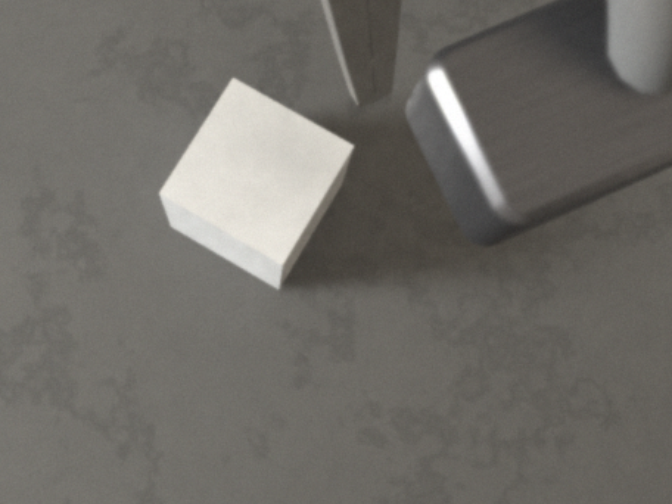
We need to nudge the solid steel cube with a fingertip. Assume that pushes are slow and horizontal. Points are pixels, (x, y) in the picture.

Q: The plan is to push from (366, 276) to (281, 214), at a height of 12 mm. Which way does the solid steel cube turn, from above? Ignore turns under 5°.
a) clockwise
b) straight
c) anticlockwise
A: b
